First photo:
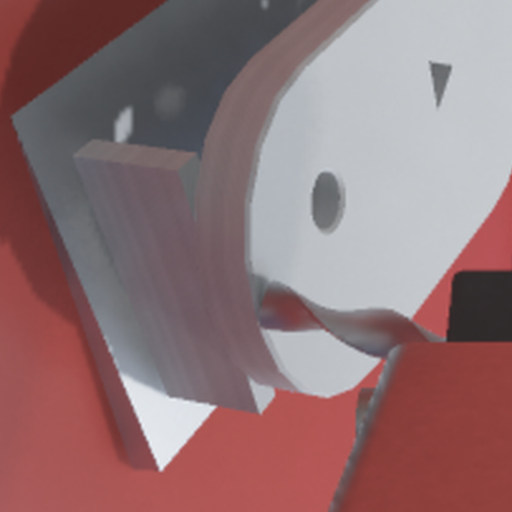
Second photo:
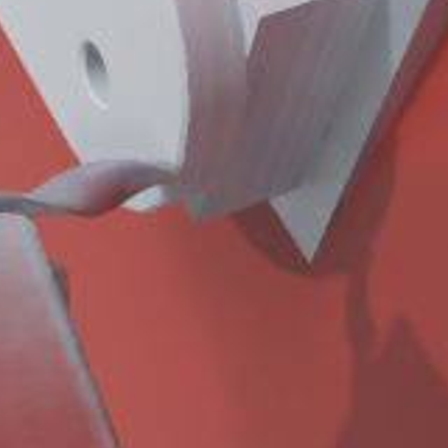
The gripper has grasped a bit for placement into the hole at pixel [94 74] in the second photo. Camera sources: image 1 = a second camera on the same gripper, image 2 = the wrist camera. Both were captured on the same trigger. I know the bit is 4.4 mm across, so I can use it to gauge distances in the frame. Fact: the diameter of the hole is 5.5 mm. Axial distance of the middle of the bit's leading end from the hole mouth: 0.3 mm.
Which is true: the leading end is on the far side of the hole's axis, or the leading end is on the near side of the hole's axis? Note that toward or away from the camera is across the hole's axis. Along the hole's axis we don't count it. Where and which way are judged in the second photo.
near side
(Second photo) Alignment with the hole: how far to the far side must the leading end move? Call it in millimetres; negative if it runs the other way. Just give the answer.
9
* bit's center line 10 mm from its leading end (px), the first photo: (370, 330)
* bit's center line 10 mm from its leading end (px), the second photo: (54, 199)
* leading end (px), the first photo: (267, 304)
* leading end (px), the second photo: (164, 171)
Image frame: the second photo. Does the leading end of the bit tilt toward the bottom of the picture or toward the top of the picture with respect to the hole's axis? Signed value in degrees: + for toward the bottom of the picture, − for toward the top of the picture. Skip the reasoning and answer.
4
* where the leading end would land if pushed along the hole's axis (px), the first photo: (264, 303)
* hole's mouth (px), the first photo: (328, 201)
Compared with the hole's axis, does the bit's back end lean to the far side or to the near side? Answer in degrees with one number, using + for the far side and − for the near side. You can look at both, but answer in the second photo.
-5
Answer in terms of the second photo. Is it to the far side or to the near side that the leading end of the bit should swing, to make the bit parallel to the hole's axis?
near side
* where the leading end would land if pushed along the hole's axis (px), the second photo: (167, 170)
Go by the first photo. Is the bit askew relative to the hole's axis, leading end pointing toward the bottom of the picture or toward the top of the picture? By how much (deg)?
5° up
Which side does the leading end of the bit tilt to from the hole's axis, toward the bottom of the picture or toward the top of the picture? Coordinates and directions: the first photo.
up
